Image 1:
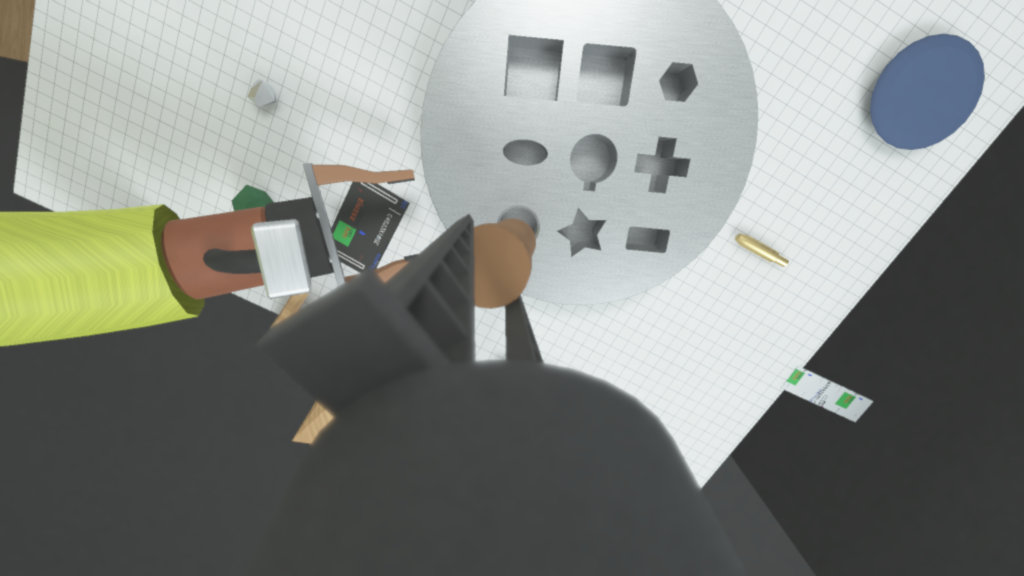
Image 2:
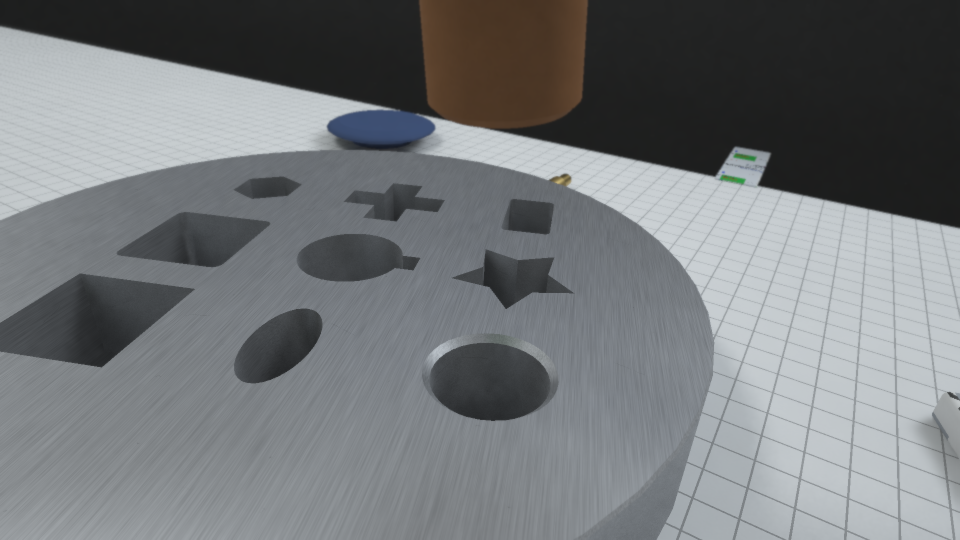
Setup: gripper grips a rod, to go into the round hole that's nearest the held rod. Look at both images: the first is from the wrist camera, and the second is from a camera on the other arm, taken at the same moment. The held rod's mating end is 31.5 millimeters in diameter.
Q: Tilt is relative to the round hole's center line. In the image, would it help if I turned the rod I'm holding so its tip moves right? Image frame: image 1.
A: No
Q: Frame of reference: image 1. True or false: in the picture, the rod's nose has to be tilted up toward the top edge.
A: True
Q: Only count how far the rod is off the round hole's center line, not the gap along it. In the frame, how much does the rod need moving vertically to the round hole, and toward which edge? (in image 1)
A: 0.9 mm, toward the bottom edge
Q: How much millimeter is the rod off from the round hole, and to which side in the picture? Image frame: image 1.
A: 2.4 mm to the left
